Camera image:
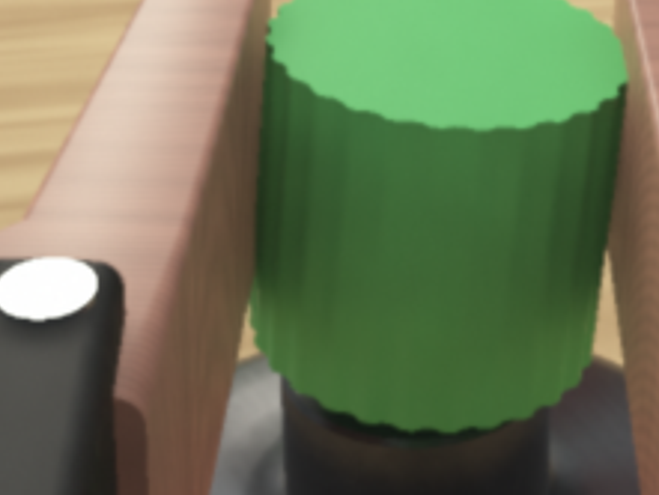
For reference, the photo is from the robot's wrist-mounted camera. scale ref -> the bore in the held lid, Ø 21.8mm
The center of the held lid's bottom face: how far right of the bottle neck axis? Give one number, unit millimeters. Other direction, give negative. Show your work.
Bottom at [421, 319], bottle neck at [415, 354]
Gap along the axis ≈ 2.9 mm
Pushed straight on, it lands at [422, 353]
Its miss has a component of 6.9 px right
Scale that way ≈ 13.54 px/mm
Offset = 6.9 / 13.54 = 0.5 mm
=> 0.5
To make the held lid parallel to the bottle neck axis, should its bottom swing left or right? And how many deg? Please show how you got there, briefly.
Bottom at [421, 319]
20 mm back along its center line: [446, 73]
If it were straight, that would be at [418, 73]
The difference has a component of 27.9 px right
At about 14.34 px/mm, that's 27.9 / 14.34 = 1.9 mm
Its top leans asin(1.9 / 20) = 5° that way, so its bottom points left
=> right, 5°
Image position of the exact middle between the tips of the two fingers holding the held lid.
[439, 78]
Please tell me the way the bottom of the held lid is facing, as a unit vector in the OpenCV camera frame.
[-0.09, 0.95, 0.30]
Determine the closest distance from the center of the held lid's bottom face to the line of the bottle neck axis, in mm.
0.5 mm
